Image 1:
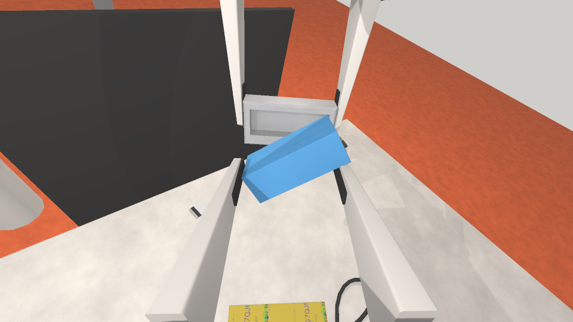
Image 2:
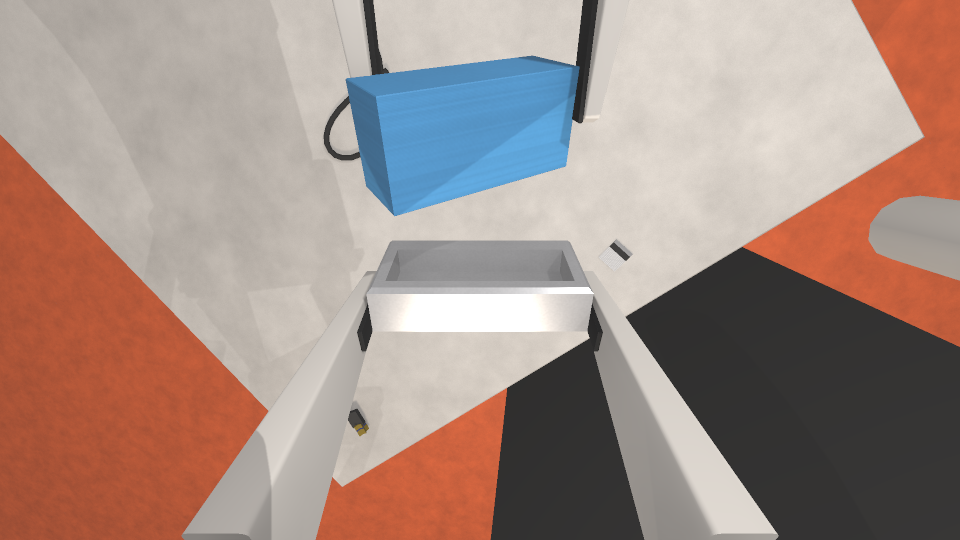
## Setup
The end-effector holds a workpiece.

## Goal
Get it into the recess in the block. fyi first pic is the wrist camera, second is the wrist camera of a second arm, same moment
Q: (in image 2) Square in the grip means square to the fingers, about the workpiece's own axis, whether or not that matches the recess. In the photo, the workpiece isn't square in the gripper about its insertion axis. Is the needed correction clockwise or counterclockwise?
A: Clockwise
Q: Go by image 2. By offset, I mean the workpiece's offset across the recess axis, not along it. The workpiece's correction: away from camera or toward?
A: Toward the camera.
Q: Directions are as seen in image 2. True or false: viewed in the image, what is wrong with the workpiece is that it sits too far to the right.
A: False
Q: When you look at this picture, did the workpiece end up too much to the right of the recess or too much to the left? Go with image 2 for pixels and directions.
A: left
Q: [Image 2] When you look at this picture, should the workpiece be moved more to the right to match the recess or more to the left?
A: right
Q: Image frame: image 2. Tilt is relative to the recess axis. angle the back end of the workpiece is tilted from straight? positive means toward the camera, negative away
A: +8°
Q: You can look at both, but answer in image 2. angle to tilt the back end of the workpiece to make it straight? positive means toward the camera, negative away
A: -8°
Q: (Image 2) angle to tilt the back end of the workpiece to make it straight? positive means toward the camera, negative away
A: -8°
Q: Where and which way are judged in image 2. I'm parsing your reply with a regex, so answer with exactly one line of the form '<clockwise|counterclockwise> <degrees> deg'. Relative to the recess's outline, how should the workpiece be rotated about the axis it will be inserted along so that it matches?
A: clockwise 33 deg
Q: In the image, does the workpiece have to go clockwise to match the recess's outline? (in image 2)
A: Yes.
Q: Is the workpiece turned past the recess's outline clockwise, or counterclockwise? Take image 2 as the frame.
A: counterclockwise
